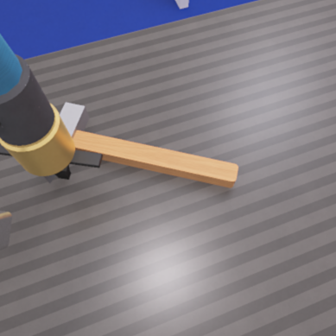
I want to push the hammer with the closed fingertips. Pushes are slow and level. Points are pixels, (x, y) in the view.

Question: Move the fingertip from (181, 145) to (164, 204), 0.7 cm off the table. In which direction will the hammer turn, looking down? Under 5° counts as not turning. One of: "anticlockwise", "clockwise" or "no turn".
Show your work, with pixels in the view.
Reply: In the view, it goes mostly down.
The center of mass is at (76, 138).
The push's line passes right of the center of mass.
Pushing down, right of the center of mass, turns it clockwise.
Answer: clockwise
